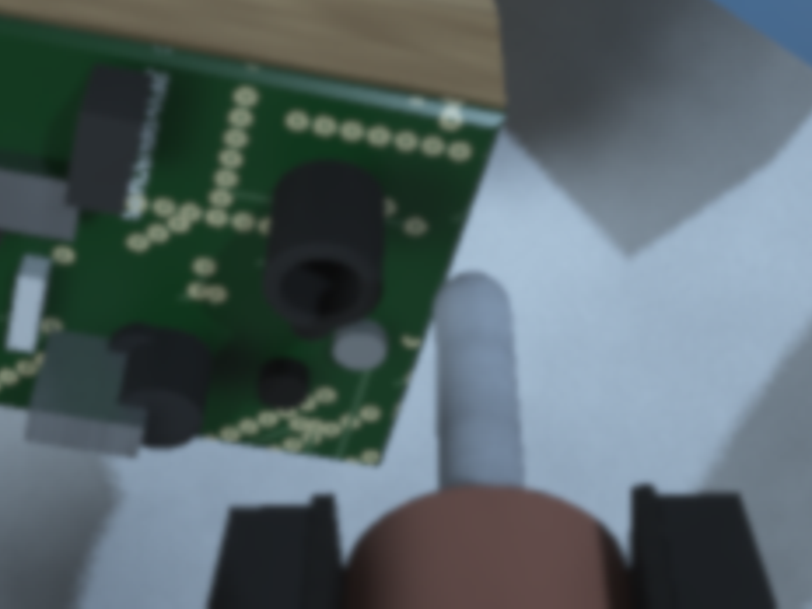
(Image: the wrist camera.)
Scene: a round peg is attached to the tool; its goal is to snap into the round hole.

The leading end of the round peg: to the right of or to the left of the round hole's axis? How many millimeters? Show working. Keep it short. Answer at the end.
Tip at (471, 282), round hole at (322, 291)
Gap along the axis ≈ 8.4 mm
Pushed straight in, it lands at (467, 193)
Its miss has a component of 143.3 px right
Scale that way ≈ 13.08 px/mm
Offset = 143.3 / 13.08 = 11.0 mm
=> 11.0 mm right
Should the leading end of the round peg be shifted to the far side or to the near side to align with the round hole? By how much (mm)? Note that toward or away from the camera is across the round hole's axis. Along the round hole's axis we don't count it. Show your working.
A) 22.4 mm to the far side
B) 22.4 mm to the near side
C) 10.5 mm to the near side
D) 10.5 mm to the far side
Tip at (471, 282), round hole at (322, 291)
Gap along the axis ≈ 8.4 mm
Pushed straight in, it lands at (467, 193)
Its miss has a component of 100.1 px to the near side
Scale that way ≈ 9.49 px/mm
Offset = 100.1 / 9.49 = 10.5 mm
=> D
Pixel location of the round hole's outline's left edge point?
(281, 290)
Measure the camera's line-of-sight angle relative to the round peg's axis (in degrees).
48
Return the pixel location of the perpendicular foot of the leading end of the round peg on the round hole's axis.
(315, 382)
